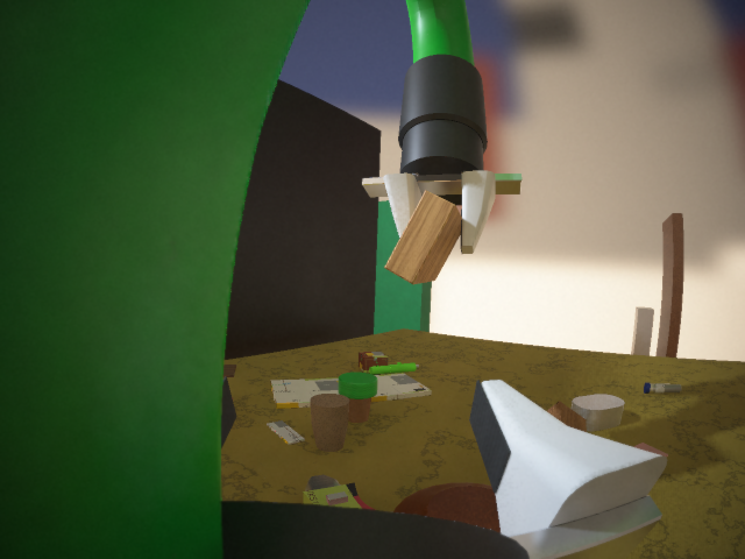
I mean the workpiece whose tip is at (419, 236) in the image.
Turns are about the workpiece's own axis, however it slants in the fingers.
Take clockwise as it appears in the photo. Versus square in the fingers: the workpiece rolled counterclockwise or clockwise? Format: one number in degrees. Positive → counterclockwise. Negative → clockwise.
-28

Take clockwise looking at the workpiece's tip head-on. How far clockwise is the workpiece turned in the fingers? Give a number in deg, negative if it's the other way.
+28
